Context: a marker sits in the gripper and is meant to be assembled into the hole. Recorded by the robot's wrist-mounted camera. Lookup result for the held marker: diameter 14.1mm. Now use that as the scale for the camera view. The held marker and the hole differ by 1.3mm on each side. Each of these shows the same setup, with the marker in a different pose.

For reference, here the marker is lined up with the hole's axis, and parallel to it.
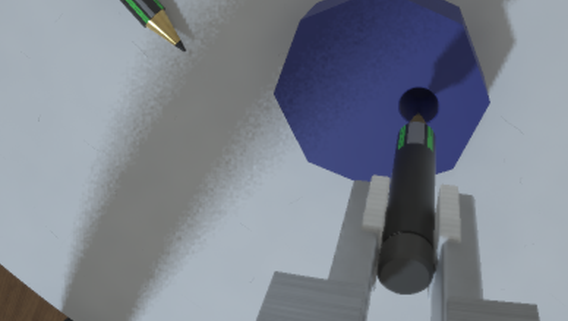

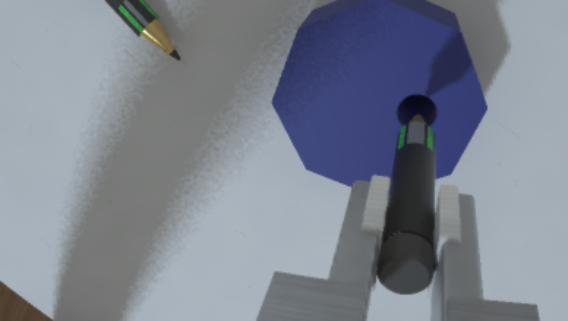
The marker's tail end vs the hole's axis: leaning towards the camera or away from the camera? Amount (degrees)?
0°

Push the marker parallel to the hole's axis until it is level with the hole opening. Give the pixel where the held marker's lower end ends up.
(418, 106)

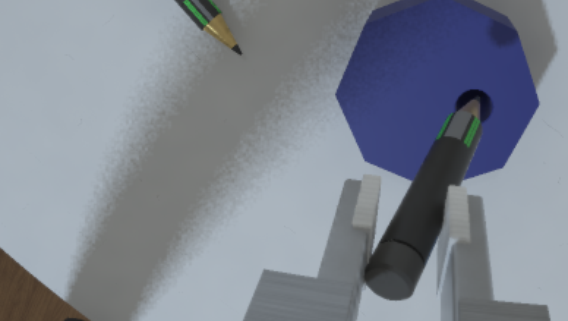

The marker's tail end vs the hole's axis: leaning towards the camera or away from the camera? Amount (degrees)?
Away, 6°

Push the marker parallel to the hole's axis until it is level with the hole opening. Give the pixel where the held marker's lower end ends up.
(473, 77)

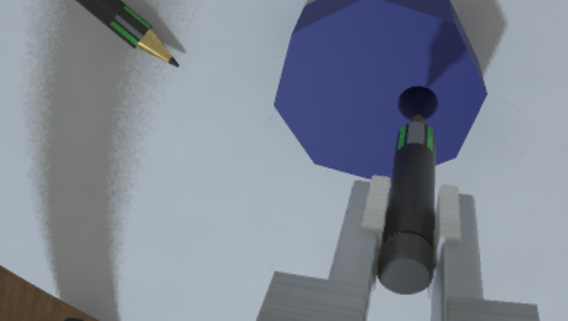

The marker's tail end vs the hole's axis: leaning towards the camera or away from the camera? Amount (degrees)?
Towards, 8°

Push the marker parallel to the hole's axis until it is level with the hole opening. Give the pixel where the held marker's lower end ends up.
(417, 99)

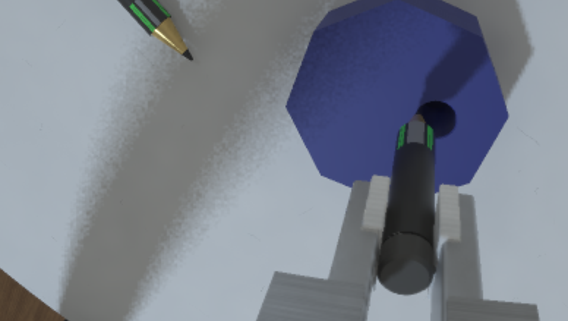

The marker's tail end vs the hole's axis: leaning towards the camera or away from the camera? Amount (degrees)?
0°

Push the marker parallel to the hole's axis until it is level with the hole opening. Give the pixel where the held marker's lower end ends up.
(418, 112)

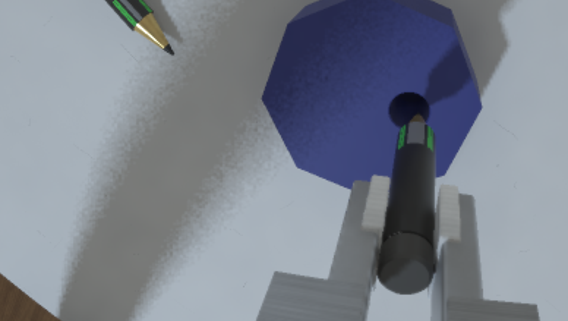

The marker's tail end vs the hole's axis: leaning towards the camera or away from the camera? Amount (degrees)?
0°

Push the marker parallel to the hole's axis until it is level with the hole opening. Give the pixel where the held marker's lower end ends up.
(418, 111)

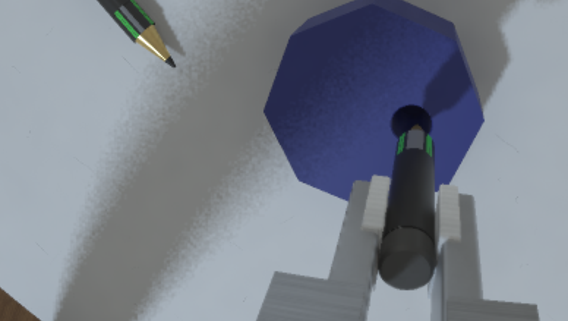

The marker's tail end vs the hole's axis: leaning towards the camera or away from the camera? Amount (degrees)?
Towards, 2°

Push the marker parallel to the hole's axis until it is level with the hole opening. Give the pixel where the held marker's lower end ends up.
(417, 125)
